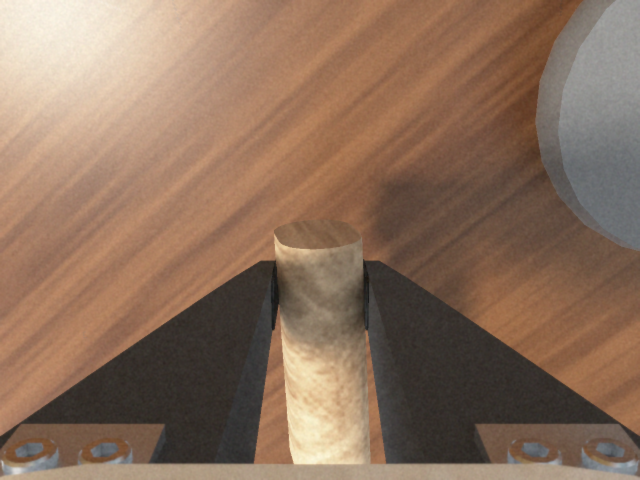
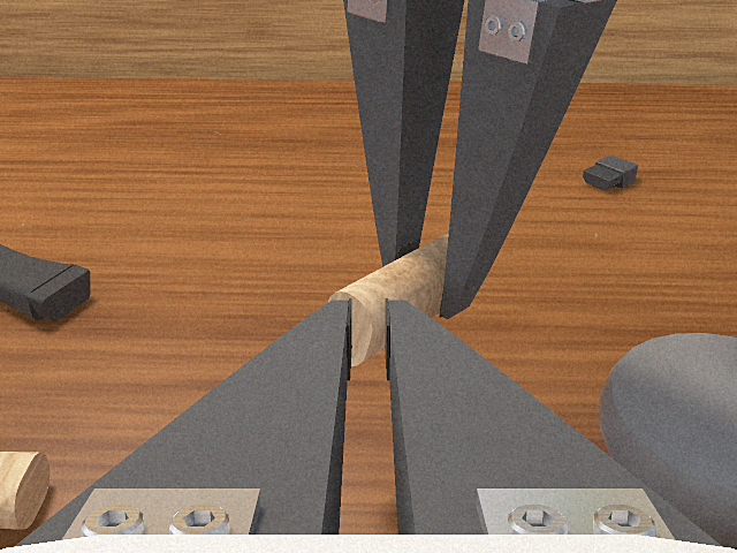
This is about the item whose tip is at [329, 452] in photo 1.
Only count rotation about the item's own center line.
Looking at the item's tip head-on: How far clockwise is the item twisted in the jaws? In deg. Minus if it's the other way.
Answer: 12
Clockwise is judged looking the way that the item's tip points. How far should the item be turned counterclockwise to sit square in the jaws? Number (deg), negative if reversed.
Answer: -12
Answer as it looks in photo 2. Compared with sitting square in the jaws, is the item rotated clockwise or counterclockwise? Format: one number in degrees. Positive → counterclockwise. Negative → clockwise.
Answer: -12
